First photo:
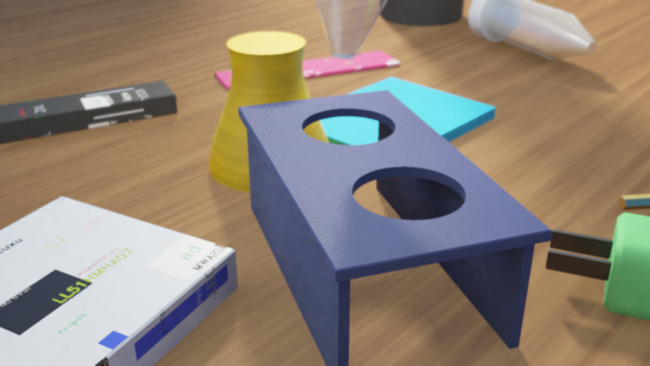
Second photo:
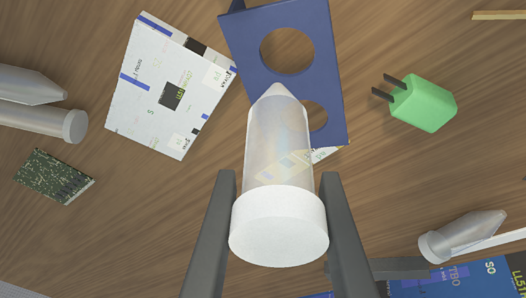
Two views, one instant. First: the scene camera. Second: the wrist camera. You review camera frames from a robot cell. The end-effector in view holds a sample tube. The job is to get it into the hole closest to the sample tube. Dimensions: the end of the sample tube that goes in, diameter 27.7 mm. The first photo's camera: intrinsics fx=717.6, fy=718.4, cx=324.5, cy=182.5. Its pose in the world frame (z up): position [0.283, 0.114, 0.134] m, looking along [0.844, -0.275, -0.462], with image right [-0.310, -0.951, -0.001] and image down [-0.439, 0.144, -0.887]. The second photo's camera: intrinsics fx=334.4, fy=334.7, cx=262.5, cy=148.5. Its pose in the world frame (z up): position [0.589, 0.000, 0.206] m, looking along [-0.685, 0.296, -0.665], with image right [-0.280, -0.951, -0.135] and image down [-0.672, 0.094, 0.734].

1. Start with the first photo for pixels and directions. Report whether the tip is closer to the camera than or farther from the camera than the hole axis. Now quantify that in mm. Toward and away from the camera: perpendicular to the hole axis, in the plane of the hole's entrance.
Closer, 4.9 mm

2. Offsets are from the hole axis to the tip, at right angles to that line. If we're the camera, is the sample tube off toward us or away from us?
toward us

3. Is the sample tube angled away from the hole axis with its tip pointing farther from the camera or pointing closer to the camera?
Closer

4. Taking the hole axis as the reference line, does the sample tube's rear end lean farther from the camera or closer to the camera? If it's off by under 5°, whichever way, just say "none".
none

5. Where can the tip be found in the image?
(342, 56)

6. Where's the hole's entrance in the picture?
(348, 125)

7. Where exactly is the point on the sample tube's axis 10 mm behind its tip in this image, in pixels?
(346, 24)

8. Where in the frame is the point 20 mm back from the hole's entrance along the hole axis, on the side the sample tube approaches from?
(349, 68)

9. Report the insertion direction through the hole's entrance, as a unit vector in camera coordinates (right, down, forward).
[0.00, 0.89, 0.46]

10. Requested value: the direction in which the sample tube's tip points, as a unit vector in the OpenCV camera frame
[-0.11, 0.90, 0.41]

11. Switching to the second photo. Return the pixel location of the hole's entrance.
(286, 53)

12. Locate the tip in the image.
(277, 88)

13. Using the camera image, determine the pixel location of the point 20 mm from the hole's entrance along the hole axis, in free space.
(283, 74)

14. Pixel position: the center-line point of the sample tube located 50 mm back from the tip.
(277, 157)

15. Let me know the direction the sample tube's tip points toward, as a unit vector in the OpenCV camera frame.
[0.03, -0.71, 0.71]

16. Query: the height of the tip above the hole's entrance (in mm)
25.4 mm

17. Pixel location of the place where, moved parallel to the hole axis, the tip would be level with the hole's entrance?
(282, 60)

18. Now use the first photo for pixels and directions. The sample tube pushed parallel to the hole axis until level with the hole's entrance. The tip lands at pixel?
(342, 131)
